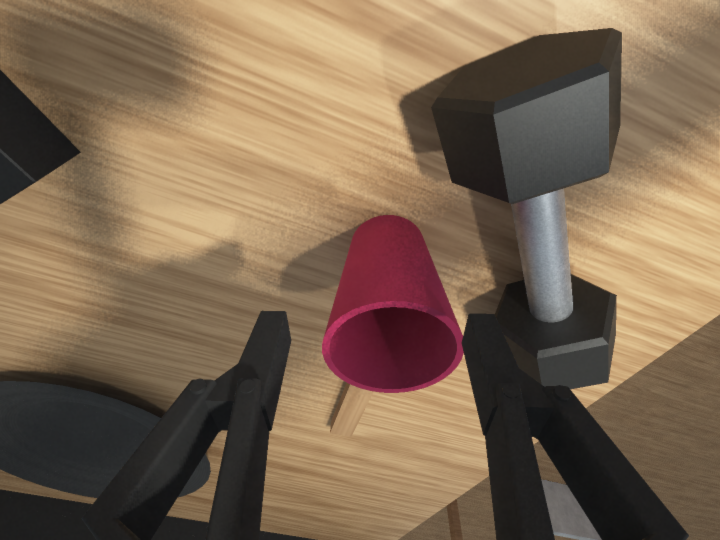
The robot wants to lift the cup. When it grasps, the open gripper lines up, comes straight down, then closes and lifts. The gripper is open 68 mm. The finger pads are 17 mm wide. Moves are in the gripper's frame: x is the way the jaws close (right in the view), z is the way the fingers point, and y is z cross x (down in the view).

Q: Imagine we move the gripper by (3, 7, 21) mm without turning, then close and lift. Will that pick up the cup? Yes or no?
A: No

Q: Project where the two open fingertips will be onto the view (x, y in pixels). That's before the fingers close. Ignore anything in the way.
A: (306, 301) and (461, 303)
